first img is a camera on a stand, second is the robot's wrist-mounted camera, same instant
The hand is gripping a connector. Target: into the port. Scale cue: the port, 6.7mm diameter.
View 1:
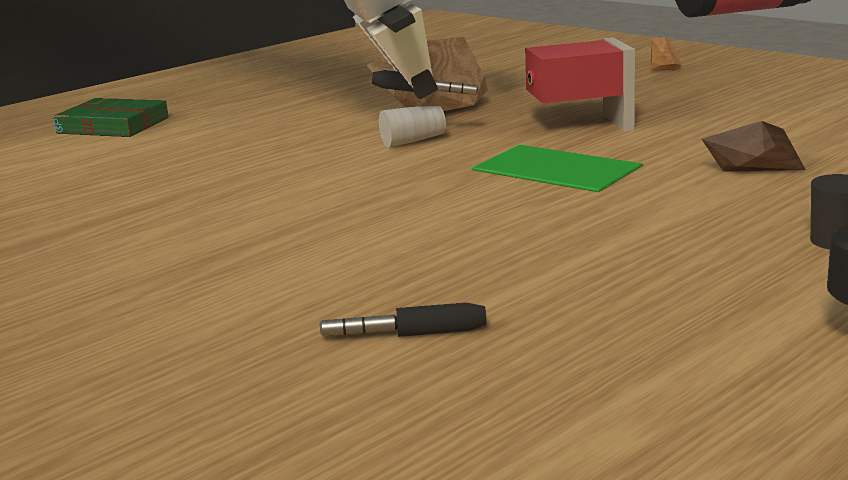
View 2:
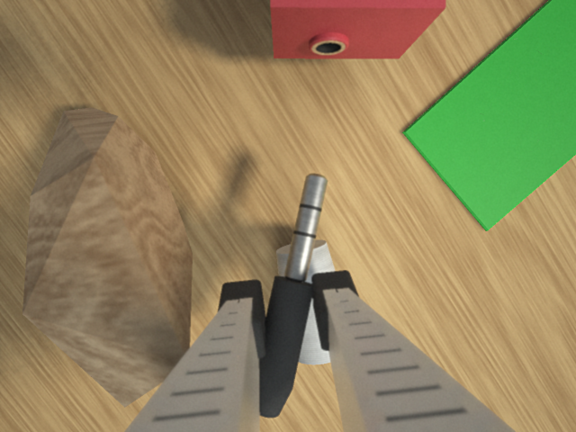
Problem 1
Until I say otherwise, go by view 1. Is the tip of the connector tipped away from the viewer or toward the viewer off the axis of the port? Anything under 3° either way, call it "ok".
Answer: Toward

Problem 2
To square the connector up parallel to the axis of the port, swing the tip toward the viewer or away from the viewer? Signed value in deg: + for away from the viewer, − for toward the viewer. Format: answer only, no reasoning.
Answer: 10

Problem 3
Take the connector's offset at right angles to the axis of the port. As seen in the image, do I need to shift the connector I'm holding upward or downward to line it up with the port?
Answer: upward

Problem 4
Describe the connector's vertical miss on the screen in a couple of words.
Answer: Too far down

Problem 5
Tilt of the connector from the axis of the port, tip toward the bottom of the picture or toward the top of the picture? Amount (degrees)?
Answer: 13° down

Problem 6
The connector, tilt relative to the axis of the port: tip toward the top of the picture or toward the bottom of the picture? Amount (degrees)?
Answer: 13° down

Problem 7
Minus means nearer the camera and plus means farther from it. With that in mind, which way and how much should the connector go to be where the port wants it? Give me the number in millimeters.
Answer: -3 mm

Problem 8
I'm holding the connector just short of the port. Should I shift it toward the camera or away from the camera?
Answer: I should shift it toward the camera.
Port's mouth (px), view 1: (529, 78)
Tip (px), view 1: (477, 90)
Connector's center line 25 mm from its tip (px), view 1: (437, 85)
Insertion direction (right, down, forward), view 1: [0.98, -0.12, 0.15]
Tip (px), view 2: (317, 175)
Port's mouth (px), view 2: (328, 48)
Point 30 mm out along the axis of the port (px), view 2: (327, 166)
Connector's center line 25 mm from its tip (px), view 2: (298, 262)
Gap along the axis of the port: 32 mm
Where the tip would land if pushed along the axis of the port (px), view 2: (318, 55)
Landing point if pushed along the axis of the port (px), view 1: (528, 84)

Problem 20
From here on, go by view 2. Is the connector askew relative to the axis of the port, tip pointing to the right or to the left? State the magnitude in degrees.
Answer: 12° right

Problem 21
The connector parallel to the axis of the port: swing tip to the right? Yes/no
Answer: No
